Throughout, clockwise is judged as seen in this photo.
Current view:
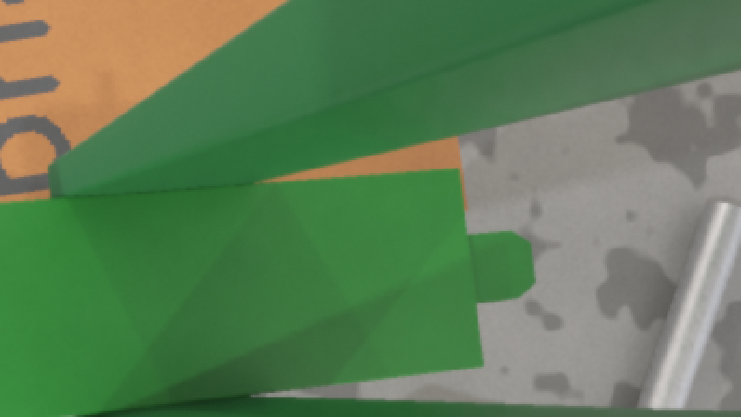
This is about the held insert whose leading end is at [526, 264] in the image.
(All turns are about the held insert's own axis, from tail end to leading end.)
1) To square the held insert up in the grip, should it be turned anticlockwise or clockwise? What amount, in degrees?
4 degrees clockwise
